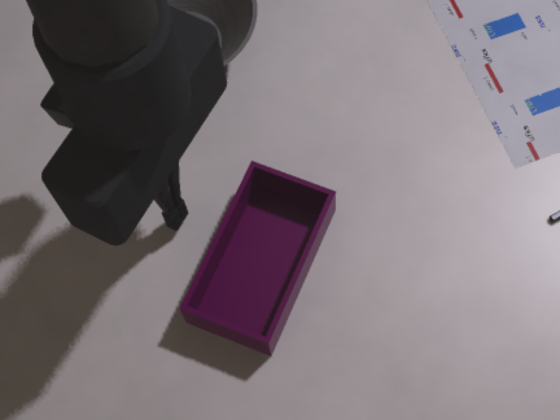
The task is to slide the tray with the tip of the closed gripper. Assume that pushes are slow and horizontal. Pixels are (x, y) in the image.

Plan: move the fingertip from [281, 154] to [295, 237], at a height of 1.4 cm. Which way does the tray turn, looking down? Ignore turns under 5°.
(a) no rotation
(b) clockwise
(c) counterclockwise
b
